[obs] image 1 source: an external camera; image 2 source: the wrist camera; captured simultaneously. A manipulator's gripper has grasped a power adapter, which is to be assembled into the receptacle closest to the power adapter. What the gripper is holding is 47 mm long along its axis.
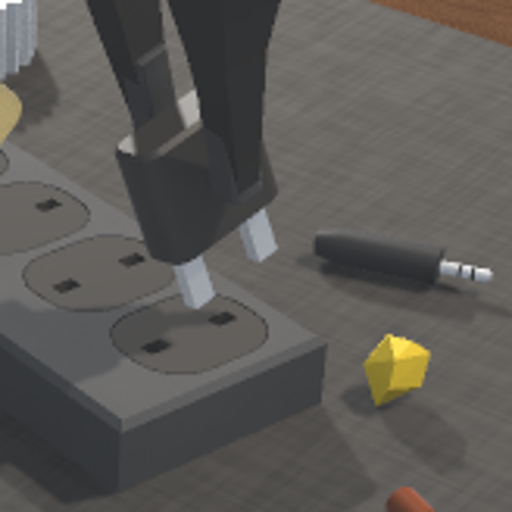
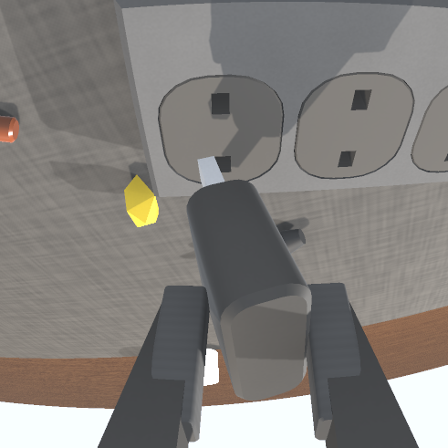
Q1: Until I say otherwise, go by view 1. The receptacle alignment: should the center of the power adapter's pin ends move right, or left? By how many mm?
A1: 9.5 mm left
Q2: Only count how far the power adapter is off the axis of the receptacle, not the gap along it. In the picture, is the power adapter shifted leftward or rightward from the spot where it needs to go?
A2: It's shifted rightward.
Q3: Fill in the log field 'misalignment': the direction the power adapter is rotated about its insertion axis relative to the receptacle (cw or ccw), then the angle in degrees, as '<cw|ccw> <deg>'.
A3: ccw 2
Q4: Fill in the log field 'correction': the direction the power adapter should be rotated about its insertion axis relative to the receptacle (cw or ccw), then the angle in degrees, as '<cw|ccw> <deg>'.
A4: cw 2
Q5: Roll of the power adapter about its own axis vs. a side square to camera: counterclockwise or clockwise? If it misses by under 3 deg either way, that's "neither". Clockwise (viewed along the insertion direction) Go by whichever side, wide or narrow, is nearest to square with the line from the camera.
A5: Counterclockwise
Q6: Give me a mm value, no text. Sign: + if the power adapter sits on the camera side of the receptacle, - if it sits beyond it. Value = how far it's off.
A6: -4.7
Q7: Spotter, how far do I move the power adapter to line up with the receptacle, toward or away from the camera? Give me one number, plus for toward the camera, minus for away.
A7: +4.7 mm
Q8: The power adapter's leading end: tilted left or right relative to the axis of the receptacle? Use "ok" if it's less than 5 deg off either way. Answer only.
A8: Right
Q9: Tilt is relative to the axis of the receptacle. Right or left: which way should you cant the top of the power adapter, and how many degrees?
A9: Right, 19 degrees
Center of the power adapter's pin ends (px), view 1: (232, 278)
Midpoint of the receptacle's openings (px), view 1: (189, 332)
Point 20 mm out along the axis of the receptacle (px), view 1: (194, 264)
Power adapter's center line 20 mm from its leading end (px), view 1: (210, 211)
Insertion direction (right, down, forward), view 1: [0.01, 0.82, 0.57]
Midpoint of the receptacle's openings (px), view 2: (221, 136)
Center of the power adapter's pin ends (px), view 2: (211, 202)
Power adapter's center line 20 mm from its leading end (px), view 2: (232, 256)
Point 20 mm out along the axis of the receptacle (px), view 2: (224, 197)
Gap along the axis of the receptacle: 13.7 mm
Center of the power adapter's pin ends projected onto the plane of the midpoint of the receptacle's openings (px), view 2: (211, 162)
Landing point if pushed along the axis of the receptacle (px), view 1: (228, 325)
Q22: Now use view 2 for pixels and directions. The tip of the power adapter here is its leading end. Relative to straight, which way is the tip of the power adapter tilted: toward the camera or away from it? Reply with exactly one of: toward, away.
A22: away
